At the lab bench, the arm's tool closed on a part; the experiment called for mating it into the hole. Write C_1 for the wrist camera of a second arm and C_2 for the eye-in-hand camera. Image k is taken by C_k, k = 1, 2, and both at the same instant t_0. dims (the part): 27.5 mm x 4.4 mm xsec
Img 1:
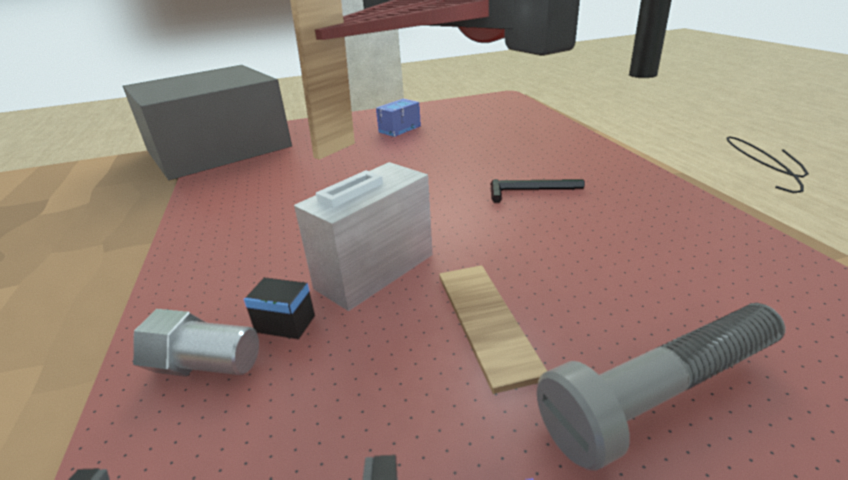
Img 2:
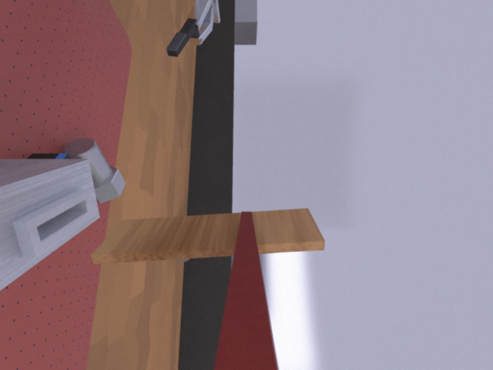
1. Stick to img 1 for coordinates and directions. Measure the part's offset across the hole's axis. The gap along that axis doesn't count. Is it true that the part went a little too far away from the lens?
Yes

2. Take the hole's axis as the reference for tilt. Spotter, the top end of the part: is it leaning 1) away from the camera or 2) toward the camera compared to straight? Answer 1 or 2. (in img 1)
2

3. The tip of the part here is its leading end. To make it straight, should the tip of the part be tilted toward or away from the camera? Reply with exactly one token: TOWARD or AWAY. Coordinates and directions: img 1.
TOWARD

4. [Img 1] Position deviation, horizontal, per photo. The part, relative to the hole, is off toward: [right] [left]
Left

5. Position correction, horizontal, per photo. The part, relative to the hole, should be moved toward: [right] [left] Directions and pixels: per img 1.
Right

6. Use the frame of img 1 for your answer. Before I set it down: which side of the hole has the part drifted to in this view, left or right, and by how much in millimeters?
Left, 5.4 millimeters

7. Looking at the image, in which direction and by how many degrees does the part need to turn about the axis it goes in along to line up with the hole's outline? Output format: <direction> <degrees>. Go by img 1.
clockwise 4.7

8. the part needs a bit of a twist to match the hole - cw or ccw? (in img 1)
cw

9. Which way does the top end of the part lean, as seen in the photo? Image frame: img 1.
Right

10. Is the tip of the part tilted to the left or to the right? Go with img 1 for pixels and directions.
The tip is tilted to the left.
